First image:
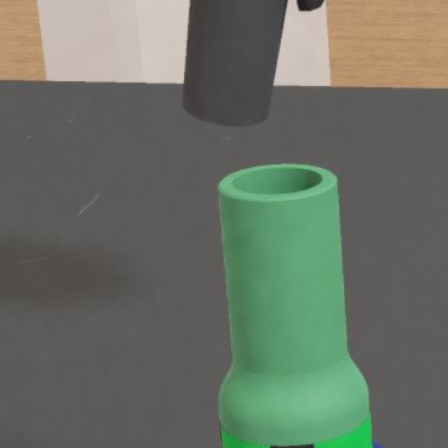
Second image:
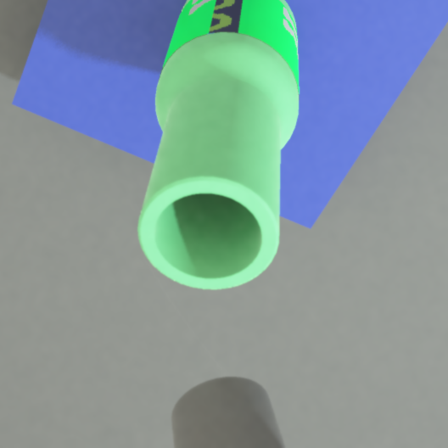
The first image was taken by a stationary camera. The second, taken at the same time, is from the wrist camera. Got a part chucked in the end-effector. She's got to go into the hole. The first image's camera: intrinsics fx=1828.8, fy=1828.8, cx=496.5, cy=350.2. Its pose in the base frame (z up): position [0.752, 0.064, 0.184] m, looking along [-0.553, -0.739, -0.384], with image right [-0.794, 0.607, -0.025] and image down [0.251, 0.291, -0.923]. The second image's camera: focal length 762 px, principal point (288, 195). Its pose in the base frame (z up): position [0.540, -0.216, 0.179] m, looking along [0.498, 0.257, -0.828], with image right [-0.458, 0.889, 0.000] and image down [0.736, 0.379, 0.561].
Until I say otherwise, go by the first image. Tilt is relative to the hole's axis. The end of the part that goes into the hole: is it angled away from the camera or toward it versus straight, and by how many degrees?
Away from the camera, 8°
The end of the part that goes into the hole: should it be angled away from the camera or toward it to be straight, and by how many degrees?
Toward the camera, 8°
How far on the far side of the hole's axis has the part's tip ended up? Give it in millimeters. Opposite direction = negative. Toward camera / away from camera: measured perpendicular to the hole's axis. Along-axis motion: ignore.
-15.3
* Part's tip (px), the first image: (225, 108)
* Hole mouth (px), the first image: (277, 180)
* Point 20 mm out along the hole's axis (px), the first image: (268, 64)
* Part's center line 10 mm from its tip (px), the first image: (232, 49)
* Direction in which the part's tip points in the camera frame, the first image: [-0.18, 0.86, 0.48]
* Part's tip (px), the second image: (221, 411)
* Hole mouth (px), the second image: (208, 237)
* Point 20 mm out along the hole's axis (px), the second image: (194, 337)
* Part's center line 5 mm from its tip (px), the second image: (227, 441)
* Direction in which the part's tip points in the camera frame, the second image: [-0.24, -0.55, 0.80]
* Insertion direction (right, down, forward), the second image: [0.00, -0.56, 0.83]
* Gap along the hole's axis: 17.0 mm
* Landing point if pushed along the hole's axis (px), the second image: (229, 324)
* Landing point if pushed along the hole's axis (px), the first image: (234, 211)
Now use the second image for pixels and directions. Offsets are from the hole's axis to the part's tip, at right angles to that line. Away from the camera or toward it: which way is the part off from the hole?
away
